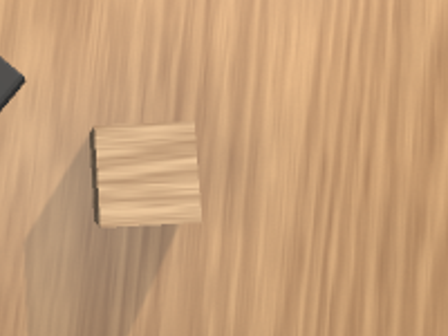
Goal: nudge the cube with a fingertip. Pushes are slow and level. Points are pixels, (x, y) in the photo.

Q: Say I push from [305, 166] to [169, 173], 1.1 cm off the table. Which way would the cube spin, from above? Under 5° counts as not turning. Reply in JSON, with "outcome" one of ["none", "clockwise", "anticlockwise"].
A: {"outcome": "none"}
